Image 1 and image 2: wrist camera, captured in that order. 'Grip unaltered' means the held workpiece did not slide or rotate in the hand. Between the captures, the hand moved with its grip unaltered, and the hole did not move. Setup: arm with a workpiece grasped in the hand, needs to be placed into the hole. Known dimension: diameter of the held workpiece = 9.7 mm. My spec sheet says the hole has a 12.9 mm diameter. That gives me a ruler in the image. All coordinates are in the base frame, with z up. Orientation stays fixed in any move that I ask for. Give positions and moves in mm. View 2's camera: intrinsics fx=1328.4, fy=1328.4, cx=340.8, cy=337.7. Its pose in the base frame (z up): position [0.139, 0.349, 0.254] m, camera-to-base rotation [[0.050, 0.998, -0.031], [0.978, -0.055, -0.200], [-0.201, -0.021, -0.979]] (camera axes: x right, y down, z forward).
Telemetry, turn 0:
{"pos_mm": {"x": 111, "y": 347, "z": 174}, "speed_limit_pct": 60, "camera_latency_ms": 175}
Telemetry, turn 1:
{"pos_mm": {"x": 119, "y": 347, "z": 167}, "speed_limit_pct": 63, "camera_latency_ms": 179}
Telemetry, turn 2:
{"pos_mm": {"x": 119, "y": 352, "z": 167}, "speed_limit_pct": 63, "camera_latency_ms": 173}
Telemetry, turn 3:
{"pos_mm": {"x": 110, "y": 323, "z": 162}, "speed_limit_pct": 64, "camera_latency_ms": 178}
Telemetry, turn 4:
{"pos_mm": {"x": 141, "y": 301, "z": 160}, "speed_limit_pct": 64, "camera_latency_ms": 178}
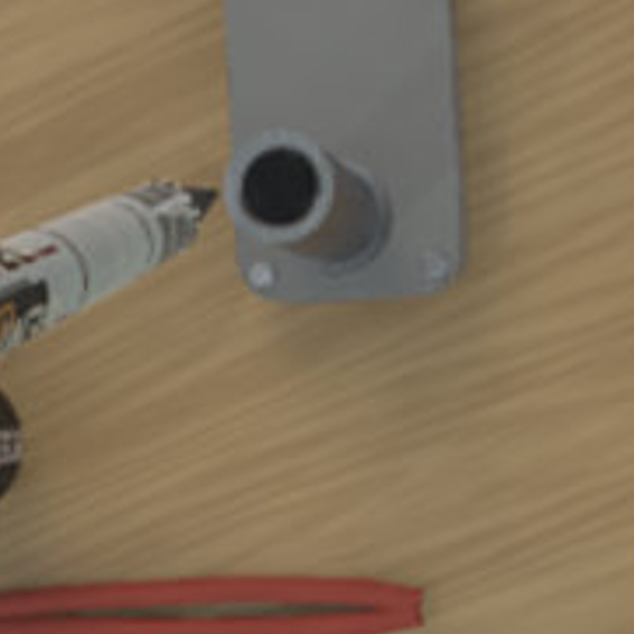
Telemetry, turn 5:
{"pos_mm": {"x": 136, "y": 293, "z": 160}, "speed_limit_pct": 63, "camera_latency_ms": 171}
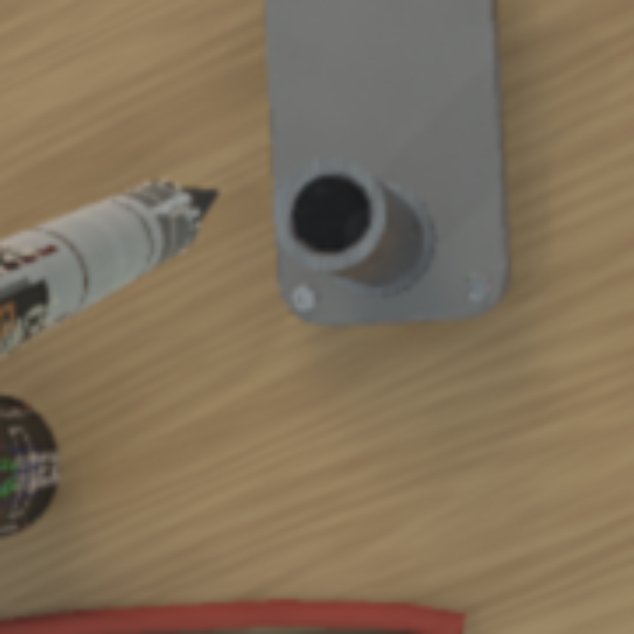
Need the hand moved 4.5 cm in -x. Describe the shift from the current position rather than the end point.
{"x": -45, "y": 0, "z": 0}
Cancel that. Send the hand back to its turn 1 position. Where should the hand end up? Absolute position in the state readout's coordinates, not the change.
{"x": 119, "y": 347, "z": 167}
